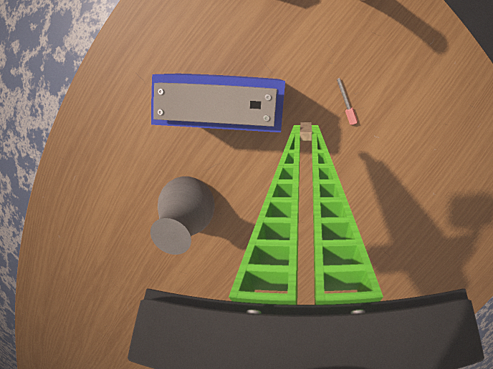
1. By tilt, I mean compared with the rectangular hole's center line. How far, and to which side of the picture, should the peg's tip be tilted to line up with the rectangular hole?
8.7° to the left

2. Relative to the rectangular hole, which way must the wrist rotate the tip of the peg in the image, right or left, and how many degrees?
Left, 8.7 degrees

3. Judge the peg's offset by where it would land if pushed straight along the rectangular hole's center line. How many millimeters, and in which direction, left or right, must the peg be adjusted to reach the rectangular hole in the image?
33.0 mm, left

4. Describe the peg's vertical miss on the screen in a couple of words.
Too far down
